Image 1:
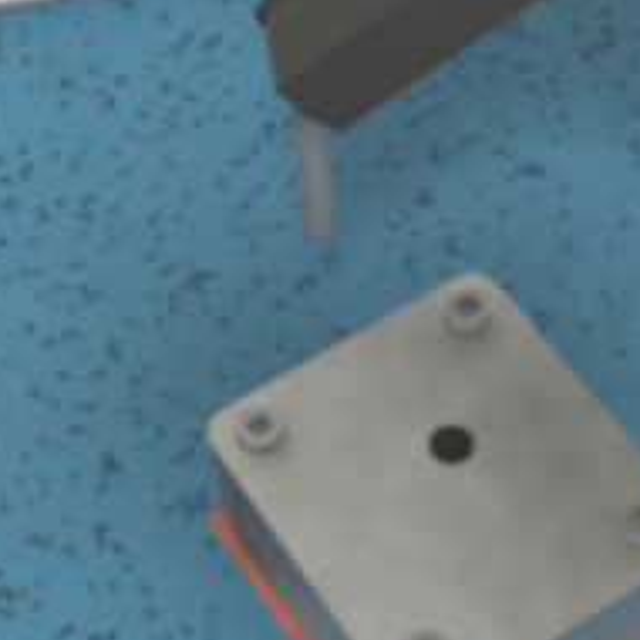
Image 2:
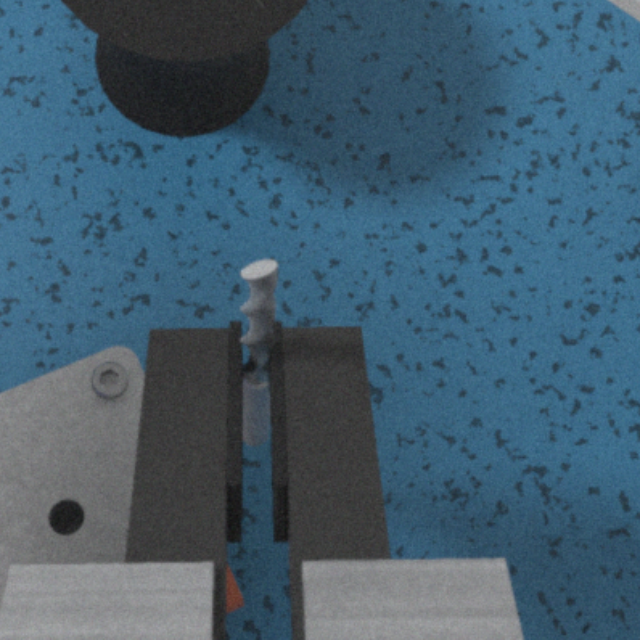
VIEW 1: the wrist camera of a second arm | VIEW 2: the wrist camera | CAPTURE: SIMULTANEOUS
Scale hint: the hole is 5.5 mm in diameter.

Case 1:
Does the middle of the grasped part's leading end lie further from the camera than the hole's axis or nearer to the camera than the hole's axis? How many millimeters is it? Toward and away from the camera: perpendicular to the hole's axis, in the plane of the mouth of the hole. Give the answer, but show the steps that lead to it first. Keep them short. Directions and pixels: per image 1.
Image 1: leading end at [319, 226], hole at [451, 444]
Image 2: leading end at [254, 433], hole at [66, 517]
Let g be the gap along the axis, d the offset away from image 1's camera, and s the offset to the right in image 1
s ≈ -13.3 mm
In image 1 it looks 26.3 mm out along the axis: 0.54 g + 0.84 d + 0.05 s = 26.3
In image 2 it looks -3.6 mm out along the axis: 0.27 g - 0.57 d - 0.78 s = -3.6
Solving: g = 6.8 mm, d = 27.7 mm
Final answer: further, 27.7 mm

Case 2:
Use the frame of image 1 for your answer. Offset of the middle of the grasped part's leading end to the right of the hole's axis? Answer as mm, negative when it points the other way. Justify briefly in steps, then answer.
Leading end at [319, 226], hole at [451, 444]
Gap along the axis ≈ 6.7 mm
Pushed straight in, it lands at [324, 262]
Its miss has a component of 111.8 px to the left
Scale that way ≈ 8.41 px/mm
Offset = 111.8 / 8.41 = 13.3 mm
Final answer: -13.3
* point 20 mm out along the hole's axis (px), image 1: [448, 341]
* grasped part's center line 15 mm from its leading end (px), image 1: [310, 137]
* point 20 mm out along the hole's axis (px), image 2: [47, 482]
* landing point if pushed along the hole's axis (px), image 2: [255, 446]

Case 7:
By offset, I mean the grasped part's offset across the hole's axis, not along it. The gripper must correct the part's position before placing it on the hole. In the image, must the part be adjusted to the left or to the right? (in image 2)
To the left

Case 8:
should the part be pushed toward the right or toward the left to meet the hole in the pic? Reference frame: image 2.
toward the left
